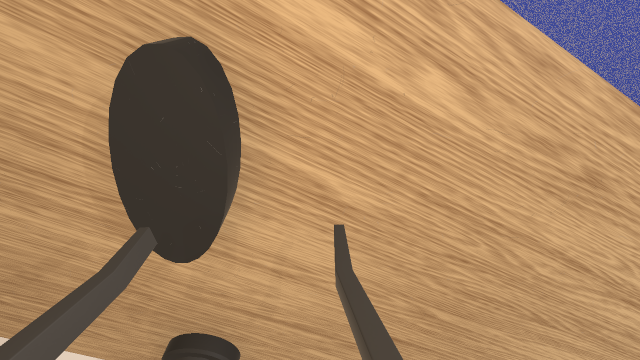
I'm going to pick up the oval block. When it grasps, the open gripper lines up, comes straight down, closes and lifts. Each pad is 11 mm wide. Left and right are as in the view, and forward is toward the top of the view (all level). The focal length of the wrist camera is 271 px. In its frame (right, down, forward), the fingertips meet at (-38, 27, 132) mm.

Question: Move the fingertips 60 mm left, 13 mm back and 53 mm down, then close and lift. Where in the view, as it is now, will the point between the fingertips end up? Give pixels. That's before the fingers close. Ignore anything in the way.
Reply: (177, 190)

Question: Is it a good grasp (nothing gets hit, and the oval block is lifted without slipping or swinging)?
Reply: Yes

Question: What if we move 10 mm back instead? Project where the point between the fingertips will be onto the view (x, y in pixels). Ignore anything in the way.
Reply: (244, 248)

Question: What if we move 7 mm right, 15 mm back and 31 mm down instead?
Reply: (271, 215)

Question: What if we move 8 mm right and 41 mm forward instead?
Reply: (246, 160)

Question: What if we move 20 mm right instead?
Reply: (283, 234)
